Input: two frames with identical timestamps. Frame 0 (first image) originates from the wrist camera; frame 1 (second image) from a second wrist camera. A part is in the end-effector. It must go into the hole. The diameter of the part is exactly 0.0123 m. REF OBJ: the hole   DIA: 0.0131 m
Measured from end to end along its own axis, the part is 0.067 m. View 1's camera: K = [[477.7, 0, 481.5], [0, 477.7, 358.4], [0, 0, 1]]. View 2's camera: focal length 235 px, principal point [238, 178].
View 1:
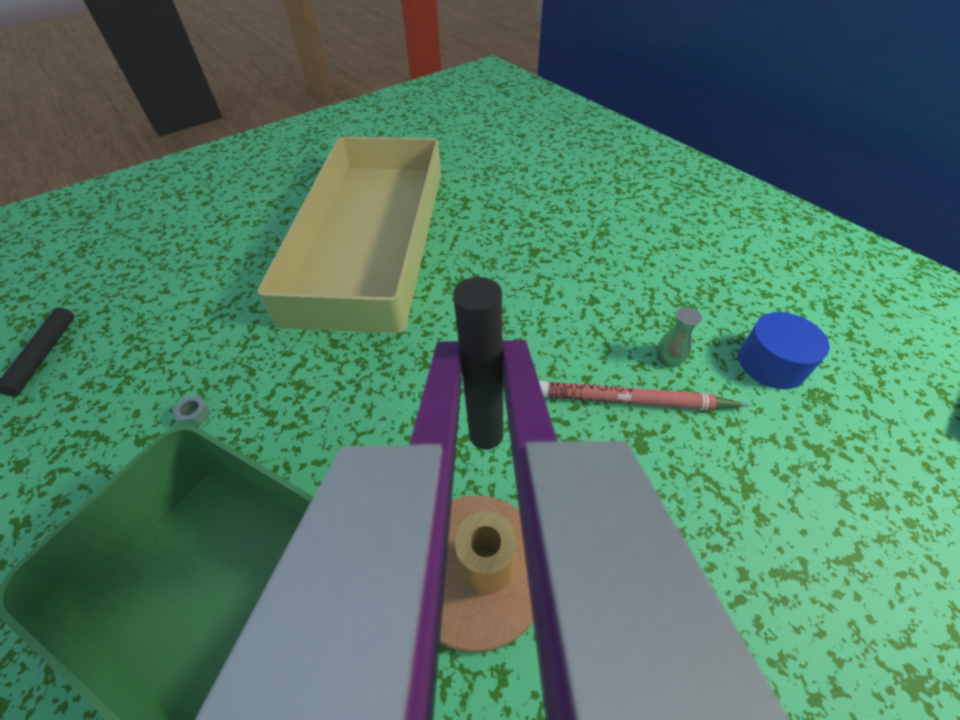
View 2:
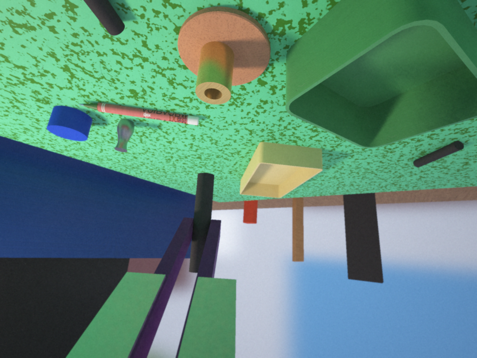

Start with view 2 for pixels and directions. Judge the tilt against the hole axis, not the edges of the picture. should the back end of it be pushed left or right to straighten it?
left
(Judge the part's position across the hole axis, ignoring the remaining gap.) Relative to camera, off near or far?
Far
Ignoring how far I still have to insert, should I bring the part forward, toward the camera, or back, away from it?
I should bring it forward.
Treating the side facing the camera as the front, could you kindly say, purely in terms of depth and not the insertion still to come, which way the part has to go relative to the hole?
Toward the front
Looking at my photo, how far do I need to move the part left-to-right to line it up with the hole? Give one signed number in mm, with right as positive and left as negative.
-1 mm
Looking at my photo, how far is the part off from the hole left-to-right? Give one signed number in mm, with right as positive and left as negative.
+1 mm
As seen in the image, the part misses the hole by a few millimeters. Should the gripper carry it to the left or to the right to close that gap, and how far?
To the left, 1 mm
